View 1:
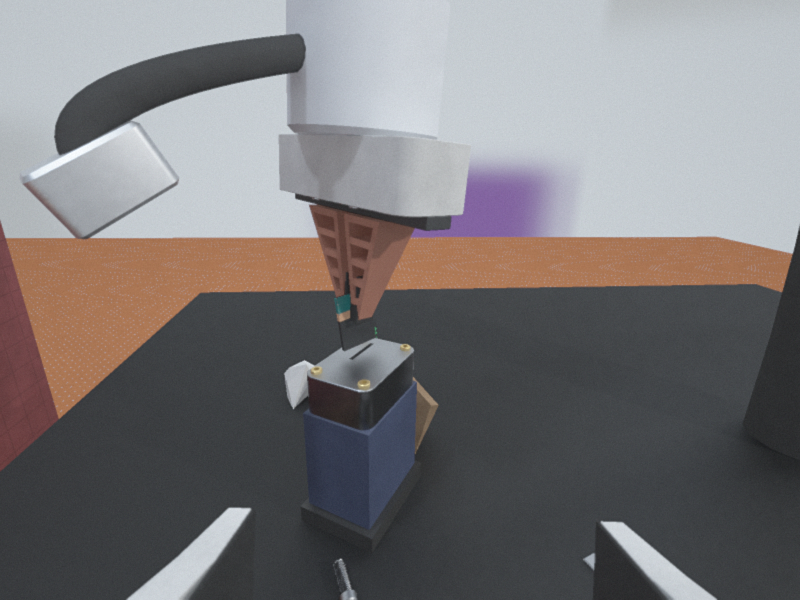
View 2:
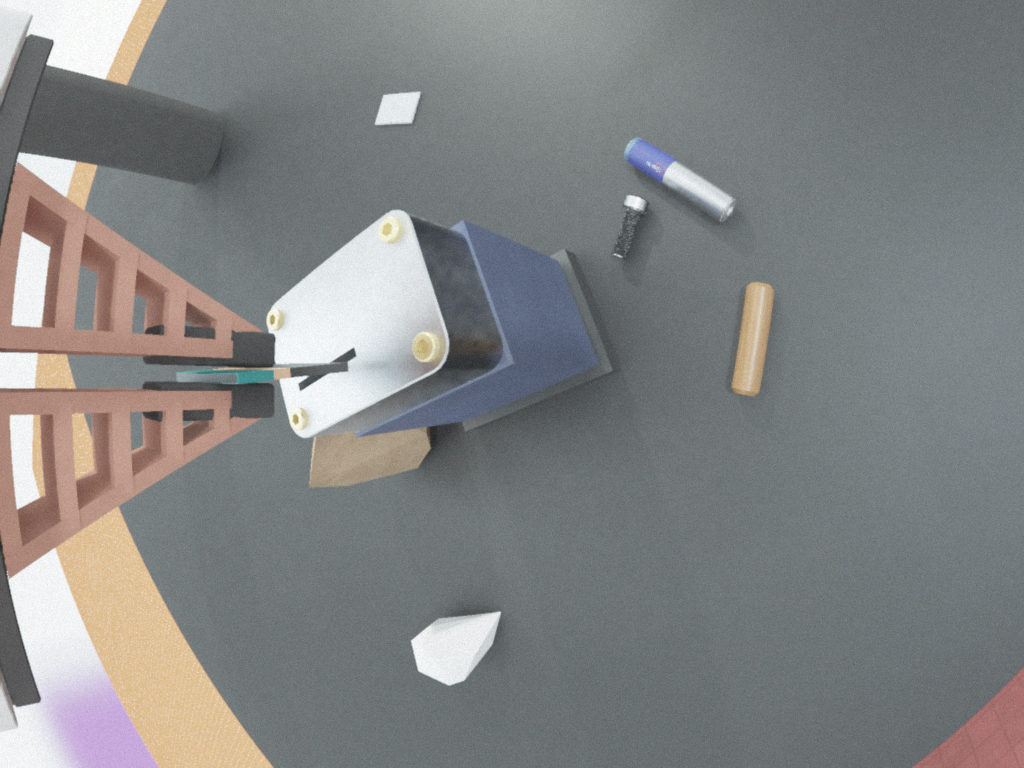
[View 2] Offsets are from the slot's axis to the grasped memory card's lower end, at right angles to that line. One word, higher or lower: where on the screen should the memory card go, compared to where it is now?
lower

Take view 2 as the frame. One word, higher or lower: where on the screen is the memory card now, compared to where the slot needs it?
higher

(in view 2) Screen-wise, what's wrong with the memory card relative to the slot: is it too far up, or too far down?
It's too far up on the screen.

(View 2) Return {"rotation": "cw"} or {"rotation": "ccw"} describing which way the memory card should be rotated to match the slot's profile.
{"rotation": "ccw"}

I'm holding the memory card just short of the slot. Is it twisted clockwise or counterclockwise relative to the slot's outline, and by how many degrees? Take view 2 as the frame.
Clockwise, 22 degrees.

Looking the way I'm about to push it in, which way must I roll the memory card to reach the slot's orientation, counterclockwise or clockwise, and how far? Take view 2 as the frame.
Counterclockwise, 22°.

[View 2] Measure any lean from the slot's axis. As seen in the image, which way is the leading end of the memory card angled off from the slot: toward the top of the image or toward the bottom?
top

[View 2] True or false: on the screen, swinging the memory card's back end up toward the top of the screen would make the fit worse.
False

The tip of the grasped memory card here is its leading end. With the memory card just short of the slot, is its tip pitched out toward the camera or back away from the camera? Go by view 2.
Back away from the camera

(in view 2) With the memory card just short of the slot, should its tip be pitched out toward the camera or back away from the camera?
Out toward the camera

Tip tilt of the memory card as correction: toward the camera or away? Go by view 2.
As correction, the tip should be tilted 5° toward the camera.

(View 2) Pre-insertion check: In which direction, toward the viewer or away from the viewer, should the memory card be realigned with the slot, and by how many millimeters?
Away from the viewer, 1.7 mm

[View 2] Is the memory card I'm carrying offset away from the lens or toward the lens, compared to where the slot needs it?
It's offset toward the lens.

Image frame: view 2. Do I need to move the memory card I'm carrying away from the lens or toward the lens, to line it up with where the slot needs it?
I need to move it away from the lens.
